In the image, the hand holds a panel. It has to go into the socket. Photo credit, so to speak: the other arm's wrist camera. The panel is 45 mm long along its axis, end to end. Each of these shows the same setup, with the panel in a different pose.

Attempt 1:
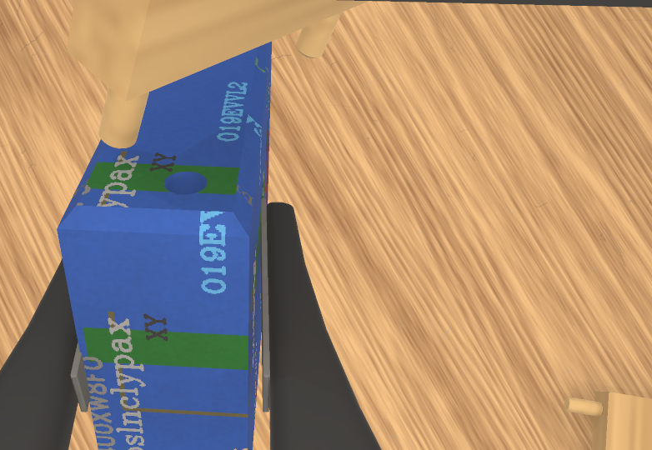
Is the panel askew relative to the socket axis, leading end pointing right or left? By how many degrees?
17° left
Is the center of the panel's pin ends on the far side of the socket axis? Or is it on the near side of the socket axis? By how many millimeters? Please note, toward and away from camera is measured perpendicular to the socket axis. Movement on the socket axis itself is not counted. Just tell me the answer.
1.5 mm to the far side
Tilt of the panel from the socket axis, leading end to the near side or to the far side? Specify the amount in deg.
12° to the far side
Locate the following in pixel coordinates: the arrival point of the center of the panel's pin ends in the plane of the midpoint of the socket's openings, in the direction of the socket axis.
(225, 99)
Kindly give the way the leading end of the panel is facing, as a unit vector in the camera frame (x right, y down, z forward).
[-0.31, 0.65, 0.69]

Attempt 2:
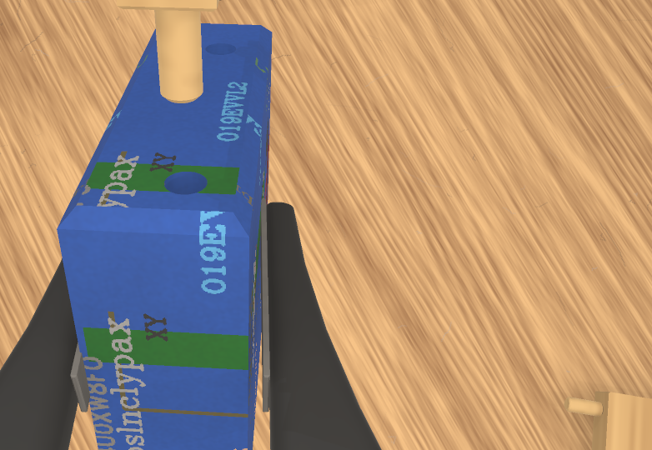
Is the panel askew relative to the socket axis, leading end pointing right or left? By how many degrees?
0°
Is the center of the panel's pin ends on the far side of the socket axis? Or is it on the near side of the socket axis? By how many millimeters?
0.1 mm to the far side
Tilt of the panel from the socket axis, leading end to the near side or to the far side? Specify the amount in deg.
0°
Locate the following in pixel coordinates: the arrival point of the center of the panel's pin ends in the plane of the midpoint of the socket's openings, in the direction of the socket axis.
(206, 104)
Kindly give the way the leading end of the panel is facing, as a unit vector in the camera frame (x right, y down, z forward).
[-0.01, 0.81, 0.58]

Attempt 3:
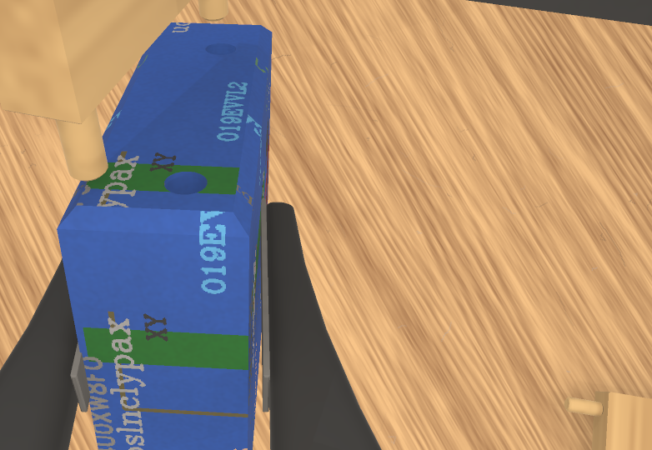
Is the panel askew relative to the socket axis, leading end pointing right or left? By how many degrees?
3° right
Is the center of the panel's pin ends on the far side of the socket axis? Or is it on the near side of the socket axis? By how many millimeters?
1.0 mm to the far side
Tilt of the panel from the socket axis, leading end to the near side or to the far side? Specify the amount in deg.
7° to the far side
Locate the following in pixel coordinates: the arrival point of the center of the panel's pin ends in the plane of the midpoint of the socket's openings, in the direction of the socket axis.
(162, 102)
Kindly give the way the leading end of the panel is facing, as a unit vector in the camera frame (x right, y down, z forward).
[0.03, 0.73, 0.68]

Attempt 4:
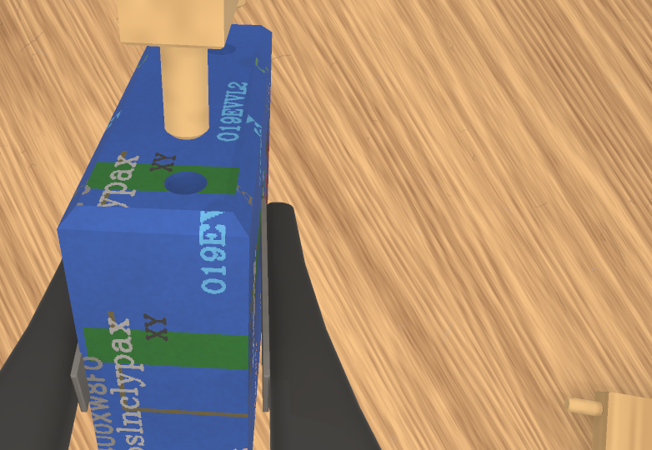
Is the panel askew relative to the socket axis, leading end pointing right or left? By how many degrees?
0°
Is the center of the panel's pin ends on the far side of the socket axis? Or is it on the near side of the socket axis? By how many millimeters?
4.7 mm to the near side
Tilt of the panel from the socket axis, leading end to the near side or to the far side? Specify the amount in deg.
1° to the near side
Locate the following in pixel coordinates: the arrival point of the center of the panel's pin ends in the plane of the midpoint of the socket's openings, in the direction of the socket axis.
(214, 119)
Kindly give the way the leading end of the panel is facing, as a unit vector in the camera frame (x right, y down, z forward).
[-0.02, 0.82, 0.57]

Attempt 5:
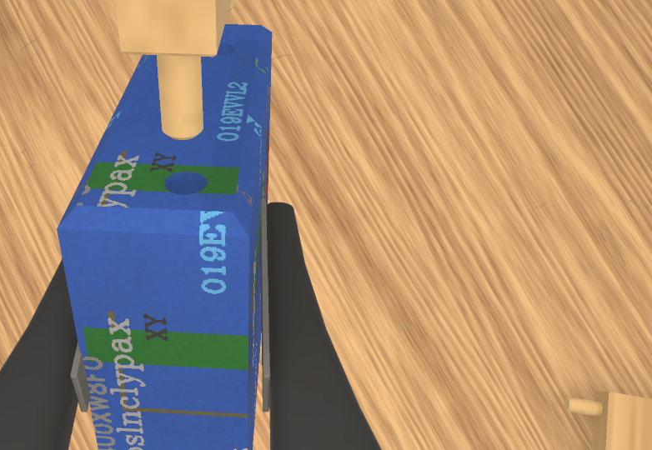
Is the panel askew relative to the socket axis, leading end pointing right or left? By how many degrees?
0°
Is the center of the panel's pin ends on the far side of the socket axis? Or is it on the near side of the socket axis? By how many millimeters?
0.0 mm
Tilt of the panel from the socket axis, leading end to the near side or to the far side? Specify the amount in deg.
0°
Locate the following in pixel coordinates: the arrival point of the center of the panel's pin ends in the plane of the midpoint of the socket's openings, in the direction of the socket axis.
(206, 104)
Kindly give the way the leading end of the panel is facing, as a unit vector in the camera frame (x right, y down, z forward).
[-0.01, 0.81, 0.58]

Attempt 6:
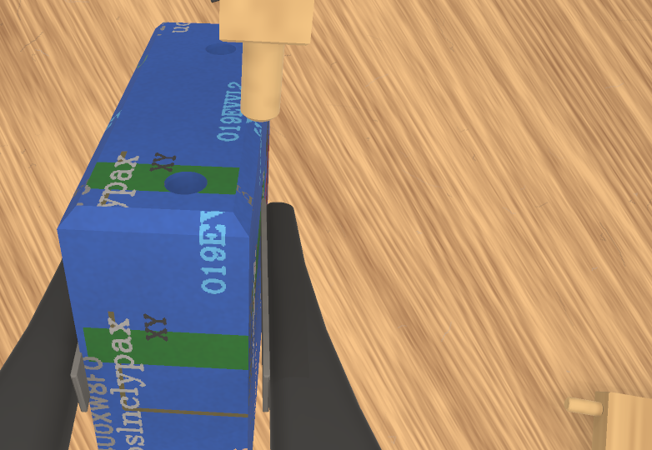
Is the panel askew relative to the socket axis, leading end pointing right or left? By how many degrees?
2° left
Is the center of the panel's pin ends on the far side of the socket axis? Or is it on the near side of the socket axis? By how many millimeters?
5.1 mm to the far side
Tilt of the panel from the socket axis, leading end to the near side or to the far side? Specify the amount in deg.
2° to the far side
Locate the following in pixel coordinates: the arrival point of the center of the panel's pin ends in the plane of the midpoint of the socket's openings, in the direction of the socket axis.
(260, 89)
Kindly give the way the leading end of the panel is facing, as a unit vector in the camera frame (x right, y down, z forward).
[-0.04, 0.79, 0.61]

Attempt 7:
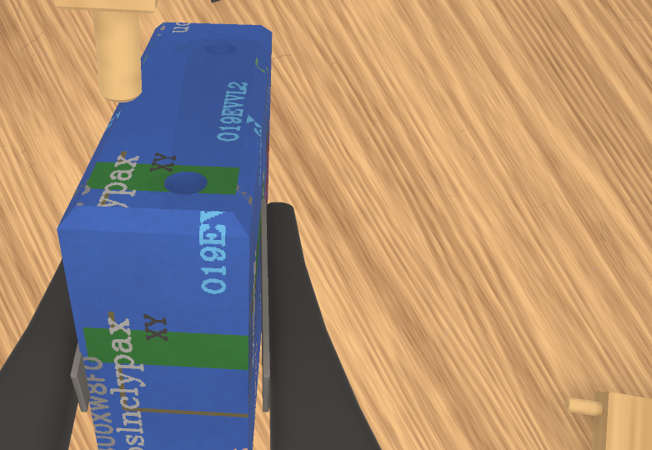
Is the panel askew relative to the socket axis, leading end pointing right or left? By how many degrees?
3° left
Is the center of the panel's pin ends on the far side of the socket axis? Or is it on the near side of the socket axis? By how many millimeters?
2.0 mm to the far side
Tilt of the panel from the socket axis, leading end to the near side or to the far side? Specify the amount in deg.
0°
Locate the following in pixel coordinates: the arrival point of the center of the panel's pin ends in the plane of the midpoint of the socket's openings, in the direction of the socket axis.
(148, 100)
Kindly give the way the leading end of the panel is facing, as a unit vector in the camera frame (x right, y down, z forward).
[-0.05, 0.81, 0.58]

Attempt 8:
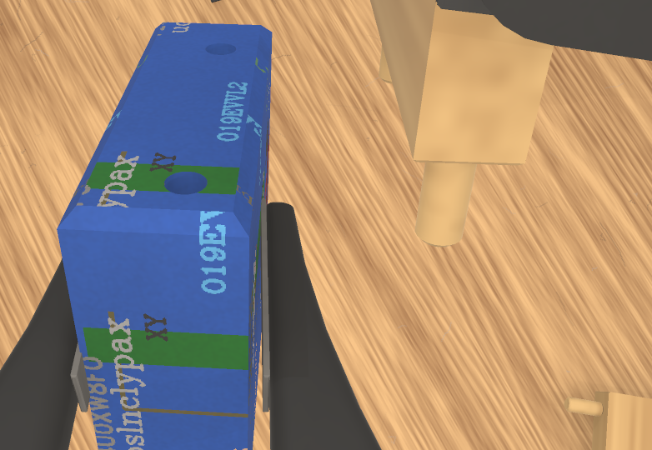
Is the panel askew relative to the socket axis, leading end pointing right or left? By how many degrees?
0°
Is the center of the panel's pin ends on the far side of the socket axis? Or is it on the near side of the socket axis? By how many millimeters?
11.6 mm to the near side
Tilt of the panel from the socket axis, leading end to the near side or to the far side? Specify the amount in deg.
2° to the near side
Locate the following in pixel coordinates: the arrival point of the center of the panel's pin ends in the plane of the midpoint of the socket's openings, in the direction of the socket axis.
(409, 154)
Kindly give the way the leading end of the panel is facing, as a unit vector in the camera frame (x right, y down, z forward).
[0.00, 0.83, 0.55]
